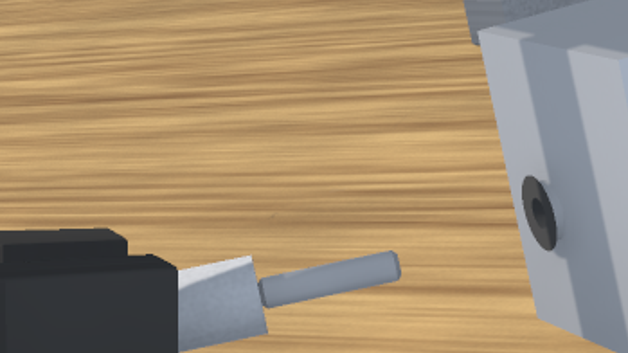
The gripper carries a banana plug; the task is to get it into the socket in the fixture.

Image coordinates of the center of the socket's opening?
(539, 213)
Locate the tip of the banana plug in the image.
(399, 264)
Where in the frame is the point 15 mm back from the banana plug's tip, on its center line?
(283, 289)
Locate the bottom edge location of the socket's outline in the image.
(544, 228)
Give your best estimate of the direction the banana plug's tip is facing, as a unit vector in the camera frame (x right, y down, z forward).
[0.97, -0.21, 0.10]
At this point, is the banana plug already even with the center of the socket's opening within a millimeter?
no
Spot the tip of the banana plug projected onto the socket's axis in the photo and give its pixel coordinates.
(394, 257)
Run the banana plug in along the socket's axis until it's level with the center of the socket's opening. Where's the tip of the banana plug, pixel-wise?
(544, 220)
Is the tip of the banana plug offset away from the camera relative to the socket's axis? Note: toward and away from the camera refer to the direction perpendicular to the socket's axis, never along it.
no
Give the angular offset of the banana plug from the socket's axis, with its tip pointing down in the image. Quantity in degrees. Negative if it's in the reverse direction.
5
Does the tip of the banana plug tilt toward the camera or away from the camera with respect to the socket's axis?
toward
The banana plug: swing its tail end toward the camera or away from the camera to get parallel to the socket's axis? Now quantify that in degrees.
15° toward
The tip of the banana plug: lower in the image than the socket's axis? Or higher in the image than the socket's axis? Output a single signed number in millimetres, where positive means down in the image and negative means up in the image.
1.1
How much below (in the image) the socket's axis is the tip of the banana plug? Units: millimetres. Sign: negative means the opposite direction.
1.1
